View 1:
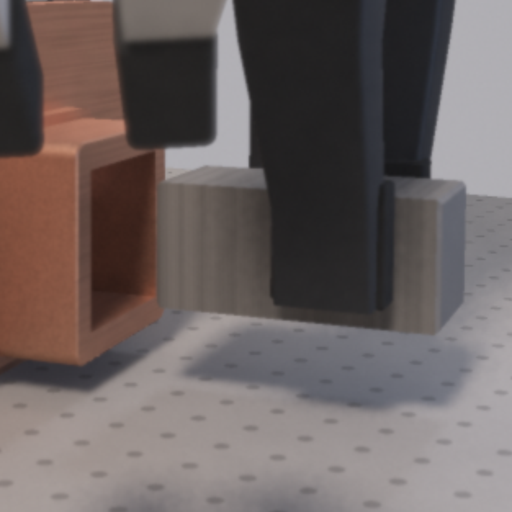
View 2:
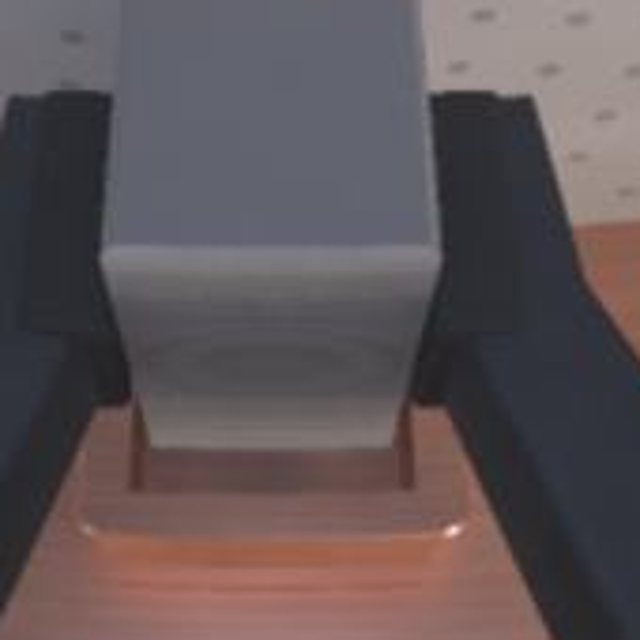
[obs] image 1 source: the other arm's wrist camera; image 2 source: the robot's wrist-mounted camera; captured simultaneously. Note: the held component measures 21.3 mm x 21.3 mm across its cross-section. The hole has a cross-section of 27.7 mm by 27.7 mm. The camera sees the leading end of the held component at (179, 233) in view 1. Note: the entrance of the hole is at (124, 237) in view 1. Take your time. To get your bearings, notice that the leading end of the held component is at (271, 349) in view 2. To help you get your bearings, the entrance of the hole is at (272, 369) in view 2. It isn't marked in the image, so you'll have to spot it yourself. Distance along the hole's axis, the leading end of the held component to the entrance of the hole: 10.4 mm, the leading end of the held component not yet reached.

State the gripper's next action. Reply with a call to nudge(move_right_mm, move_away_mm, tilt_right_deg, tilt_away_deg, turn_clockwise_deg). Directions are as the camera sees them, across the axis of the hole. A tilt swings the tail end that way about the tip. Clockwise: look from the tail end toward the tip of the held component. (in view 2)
nudge(0.1, 1.4, 0, 0, 0)
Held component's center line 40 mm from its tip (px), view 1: (405, 251)
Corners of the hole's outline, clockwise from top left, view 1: (90, 170), (155, 150), (155, 296), (90, 332)
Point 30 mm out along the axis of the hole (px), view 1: (286, 250)
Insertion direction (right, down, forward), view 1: [-0.93, -0.03, 0.36]
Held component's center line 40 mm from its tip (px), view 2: (271, 168)
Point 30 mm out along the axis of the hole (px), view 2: (272, 259)
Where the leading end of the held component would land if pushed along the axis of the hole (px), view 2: (271, 381)
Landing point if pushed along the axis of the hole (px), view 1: (125, 229)
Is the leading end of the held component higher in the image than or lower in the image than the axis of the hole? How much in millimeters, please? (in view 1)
Higher, 1.4 mm
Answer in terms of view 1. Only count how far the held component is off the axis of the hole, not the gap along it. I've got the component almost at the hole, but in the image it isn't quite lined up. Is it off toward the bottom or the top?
top
